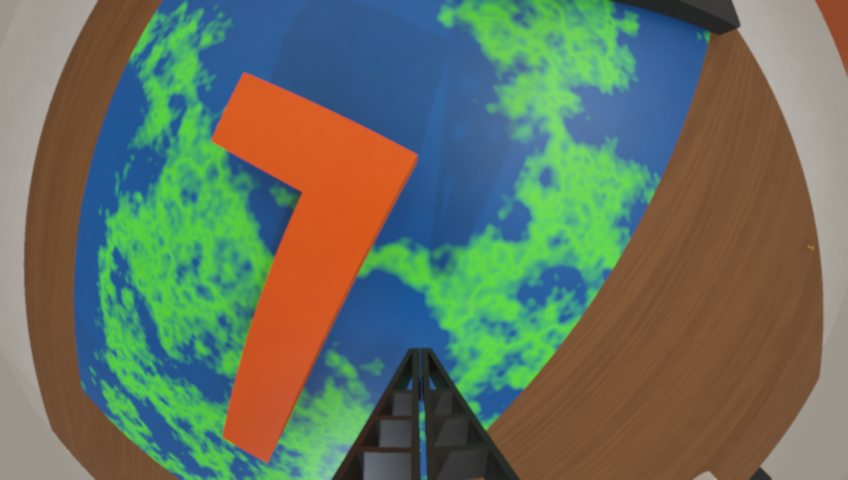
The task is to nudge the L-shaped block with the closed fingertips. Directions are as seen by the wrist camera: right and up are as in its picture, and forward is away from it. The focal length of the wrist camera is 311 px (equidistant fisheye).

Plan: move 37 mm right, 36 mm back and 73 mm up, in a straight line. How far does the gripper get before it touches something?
All the way

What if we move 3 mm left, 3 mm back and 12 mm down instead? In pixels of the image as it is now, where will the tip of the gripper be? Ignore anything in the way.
(413, 388)

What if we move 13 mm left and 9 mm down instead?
(387, 378)

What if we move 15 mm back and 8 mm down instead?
(420, 394)
